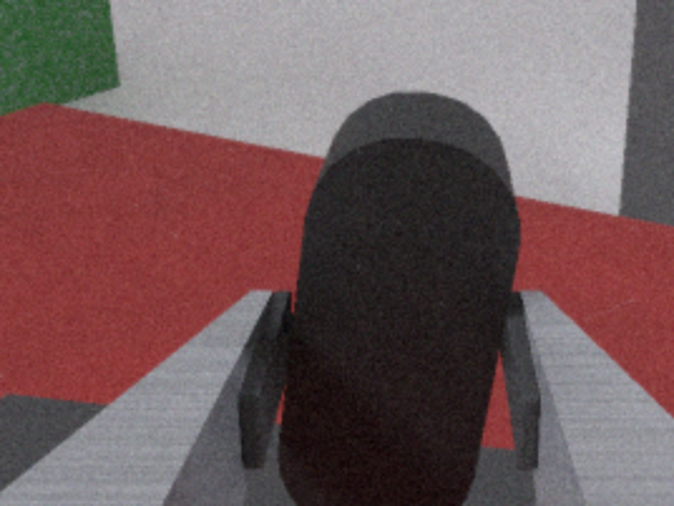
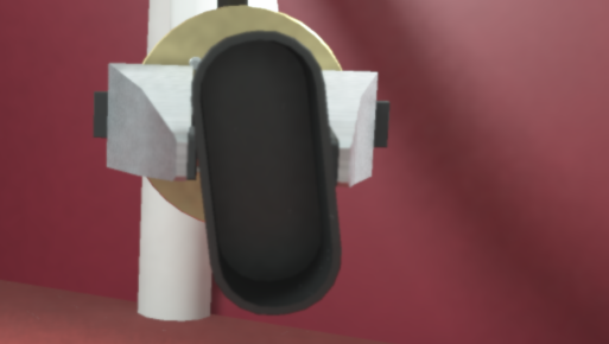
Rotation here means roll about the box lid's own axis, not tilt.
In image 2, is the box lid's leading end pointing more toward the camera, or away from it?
toward
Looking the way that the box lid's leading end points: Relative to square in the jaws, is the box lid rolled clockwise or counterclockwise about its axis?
clockwise
